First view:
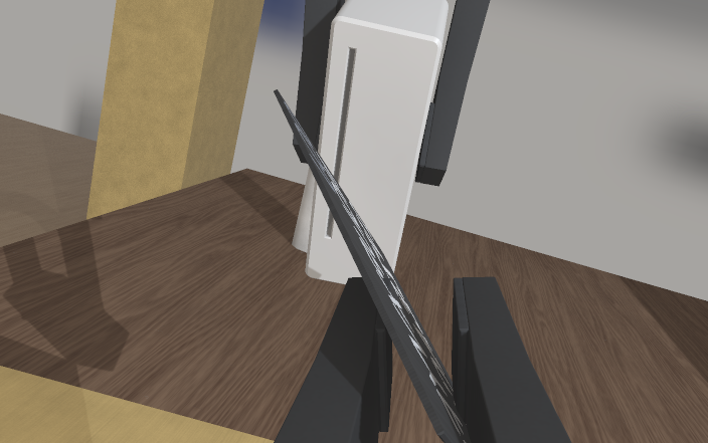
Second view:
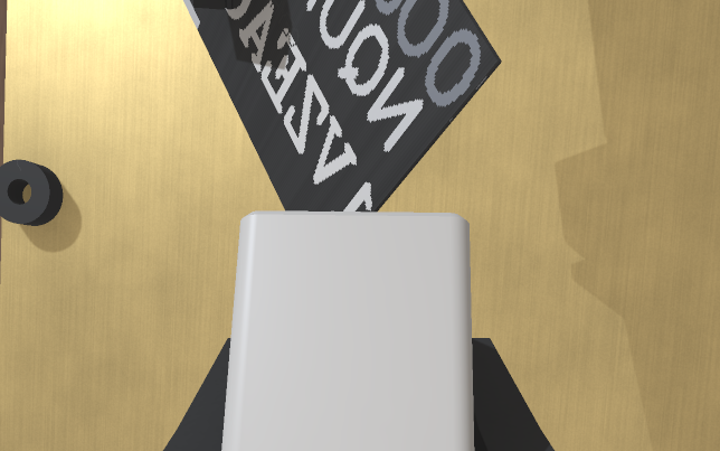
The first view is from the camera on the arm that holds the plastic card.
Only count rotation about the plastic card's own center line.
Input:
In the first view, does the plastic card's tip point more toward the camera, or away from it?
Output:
Away
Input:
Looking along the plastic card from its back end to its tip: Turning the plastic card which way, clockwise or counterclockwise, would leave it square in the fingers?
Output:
Clockwise
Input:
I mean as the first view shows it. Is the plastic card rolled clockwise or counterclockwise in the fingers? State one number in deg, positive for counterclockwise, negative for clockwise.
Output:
+22
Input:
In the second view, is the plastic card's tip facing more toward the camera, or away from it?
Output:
Toward
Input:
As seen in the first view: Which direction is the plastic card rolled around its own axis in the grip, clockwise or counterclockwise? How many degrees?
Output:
Counterclockwise, 22°
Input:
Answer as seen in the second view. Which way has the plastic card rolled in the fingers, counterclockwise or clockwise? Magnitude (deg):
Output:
Clockwise, 22°
